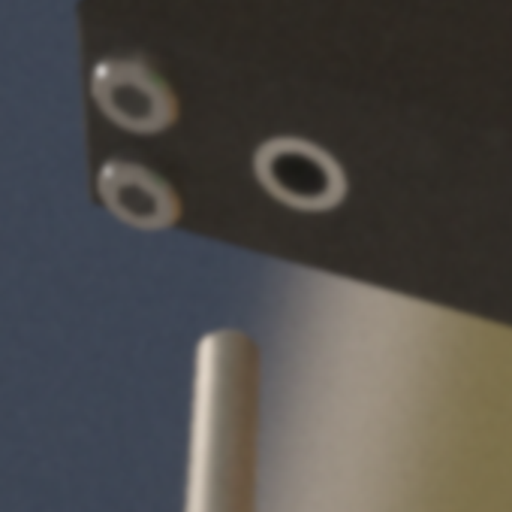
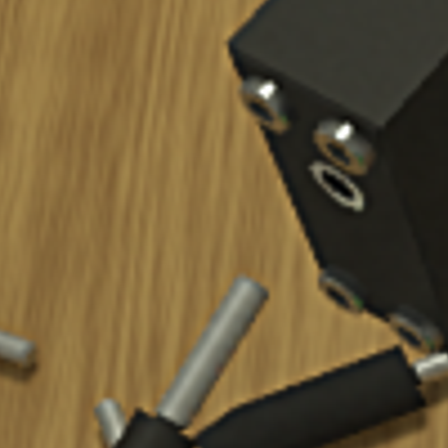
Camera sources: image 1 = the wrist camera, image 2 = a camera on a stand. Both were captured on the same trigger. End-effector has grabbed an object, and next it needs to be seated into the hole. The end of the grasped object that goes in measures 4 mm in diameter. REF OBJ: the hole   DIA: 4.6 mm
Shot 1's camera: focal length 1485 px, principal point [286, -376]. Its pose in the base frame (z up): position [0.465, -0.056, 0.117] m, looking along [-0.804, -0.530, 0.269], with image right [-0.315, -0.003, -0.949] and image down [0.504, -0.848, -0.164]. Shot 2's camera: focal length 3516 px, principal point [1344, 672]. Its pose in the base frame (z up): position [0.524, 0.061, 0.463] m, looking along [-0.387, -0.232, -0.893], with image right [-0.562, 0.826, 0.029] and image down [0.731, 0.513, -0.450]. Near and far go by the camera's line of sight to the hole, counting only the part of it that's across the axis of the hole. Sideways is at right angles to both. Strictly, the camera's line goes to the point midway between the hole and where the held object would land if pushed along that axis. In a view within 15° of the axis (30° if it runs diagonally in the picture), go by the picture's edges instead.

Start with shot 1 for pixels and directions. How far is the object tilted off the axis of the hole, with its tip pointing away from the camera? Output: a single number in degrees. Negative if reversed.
+5
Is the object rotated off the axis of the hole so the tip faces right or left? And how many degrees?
Left, 17°
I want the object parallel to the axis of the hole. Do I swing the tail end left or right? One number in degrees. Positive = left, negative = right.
+17
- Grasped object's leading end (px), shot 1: [229, 344]
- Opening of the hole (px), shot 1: [299, 174]
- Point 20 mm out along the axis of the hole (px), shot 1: [200, 421]
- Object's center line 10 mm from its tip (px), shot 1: [222, 498]
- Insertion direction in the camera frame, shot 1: [0.31, -0.45, 0.84]
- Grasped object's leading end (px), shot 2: [255, 282]
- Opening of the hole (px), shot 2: [338, 185]
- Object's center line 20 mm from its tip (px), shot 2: [158, 440]
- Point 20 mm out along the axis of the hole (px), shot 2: [222, 316]
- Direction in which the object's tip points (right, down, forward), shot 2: [0.49, -0.87, 0.11]
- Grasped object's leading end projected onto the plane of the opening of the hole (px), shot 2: [340, 186]
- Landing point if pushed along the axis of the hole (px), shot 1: [299, 171]
